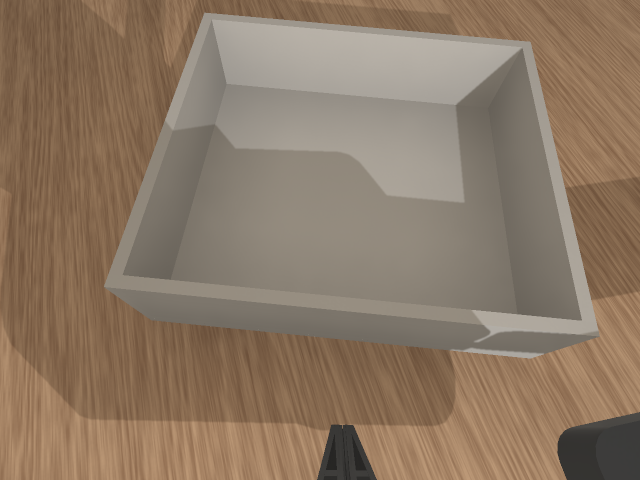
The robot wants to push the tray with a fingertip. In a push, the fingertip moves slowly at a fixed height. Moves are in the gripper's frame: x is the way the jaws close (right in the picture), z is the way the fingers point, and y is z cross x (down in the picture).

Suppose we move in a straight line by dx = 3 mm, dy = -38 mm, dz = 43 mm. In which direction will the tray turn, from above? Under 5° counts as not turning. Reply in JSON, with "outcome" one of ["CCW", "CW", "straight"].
{"outcome": "straight"}
